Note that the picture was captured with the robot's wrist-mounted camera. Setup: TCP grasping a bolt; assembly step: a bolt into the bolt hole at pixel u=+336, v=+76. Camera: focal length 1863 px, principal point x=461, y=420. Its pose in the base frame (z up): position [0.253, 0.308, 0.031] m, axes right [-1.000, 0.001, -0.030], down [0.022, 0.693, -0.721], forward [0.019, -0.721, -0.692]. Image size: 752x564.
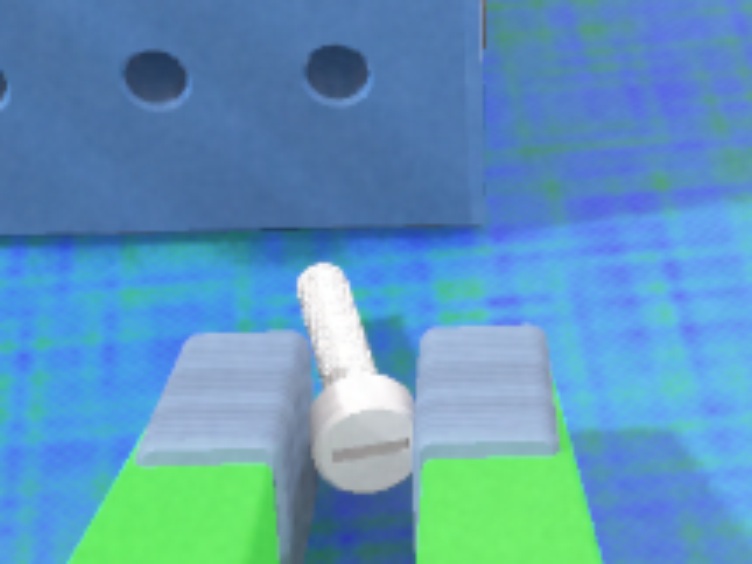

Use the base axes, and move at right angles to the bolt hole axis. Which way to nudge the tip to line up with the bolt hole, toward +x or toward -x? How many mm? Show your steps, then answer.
Move to the right ≈ -0.2 mm, along [-0.99, 0.00, -0.15]
Move away from the viewer ≈ -11.9 mm, along [0.15, 0.00, -0.99]
x: -0.2 × -0.99 + -11.9 × 0.15 = -1.6 mm
Answer: -x, 1.6 mm
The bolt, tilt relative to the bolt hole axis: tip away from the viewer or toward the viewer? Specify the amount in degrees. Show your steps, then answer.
Tip at x=321, y=285
20 mm back along its center line: x=365, y=434
If it were straight, that would be at x=306, y=474
The difference has a component of 37.1 px toward the viewer
At about 10.46 px/mm, that's 37.1 / 10.46 = 3.5 mm
Its tail end leans asin(3.5 / 20) = 10° that way, so its tip points away from the viewer
Answer: Away, 10 deg
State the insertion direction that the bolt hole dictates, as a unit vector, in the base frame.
[0.00, -1.00, 0.00]
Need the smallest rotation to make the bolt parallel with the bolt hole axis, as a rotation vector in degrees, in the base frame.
[-9, 0, -12]
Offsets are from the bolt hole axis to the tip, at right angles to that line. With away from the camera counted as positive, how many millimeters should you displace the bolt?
-11.9 mm
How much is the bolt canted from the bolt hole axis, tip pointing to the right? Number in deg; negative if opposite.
-11
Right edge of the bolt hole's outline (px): x=368, y=79
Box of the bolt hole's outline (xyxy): [305, 49, 368, 102]
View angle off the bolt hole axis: 34 deg
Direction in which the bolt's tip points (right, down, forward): [-0.21, -0.56, 0.80]
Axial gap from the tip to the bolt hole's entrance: 10.5 mm
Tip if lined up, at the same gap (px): x=330, y=158
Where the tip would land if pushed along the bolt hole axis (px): x=328, y=202
